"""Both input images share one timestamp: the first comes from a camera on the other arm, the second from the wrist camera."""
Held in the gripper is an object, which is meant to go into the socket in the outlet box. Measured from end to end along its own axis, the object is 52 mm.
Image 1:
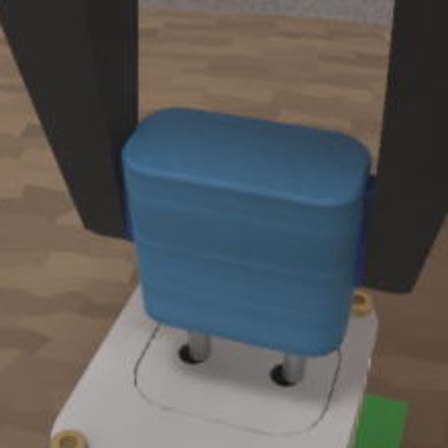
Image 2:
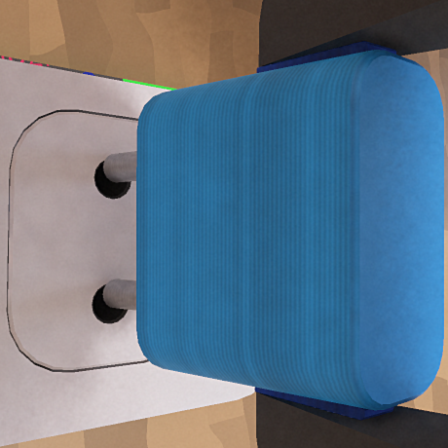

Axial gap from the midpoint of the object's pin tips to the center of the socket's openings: 0 mm
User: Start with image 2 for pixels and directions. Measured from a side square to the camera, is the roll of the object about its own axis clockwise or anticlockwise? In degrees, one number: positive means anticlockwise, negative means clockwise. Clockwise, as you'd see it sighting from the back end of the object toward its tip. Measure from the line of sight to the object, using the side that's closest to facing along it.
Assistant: 0
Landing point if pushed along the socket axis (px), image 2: [112, 230]
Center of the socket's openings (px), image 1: [238, 363]
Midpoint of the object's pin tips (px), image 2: [113, 230]
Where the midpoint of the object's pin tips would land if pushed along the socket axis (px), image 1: [246, 365]
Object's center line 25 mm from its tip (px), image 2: [227, 230]
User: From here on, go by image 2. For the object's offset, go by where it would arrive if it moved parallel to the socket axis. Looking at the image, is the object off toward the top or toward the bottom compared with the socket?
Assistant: It's off toward the top of the image.
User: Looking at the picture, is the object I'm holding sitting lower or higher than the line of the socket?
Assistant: higher
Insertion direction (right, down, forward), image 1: [0.03, 0.74, 0.67]
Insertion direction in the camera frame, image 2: [-0.71, -0.01, 0.71]
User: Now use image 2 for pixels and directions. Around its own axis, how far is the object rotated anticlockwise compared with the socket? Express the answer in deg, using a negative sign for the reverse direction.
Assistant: 1
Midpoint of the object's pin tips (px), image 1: [246, 364]
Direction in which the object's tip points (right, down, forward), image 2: [-0.78, 0.00, 0.63]
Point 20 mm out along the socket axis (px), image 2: [186, 243]
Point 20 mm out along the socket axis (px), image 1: [240, 287]
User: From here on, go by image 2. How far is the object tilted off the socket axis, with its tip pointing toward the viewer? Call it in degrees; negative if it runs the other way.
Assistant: 6
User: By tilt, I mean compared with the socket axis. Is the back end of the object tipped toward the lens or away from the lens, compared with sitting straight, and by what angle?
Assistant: Away from the lens, 6°
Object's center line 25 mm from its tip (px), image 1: [246, 276]
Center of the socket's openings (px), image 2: [112, 241]
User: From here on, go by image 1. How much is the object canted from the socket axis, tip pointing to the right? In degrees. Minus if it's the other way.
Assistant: 1
